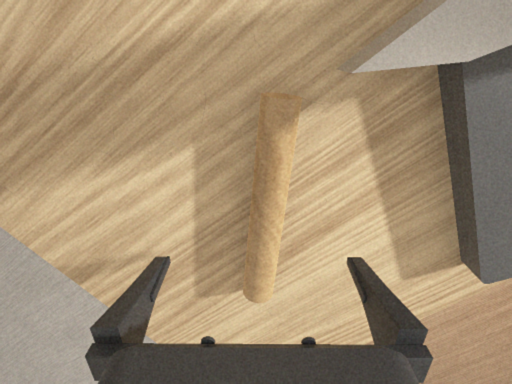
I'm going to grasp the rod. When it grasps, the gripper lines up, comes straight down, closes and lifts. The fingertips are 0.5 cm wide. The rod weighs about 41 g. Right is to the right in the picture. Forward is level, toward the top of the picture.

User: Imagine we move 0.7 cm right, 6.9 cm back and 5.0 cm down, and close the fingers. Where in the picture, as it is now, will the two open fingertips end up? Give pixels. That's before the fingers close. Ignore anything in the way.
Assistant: (206, 288) and (326, 288)

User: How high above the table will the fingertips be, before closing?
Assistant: 1.1 cm

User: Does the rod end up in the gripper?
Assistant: Yes.

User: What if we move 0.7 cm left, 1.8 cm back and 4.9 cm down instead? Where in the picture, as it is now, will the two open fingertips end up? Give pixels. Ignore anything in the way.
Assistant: (182, 235) and (315, 236)

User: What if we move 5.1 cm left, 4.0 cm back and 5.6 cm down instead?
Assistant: (130, 253) and (254, 253)
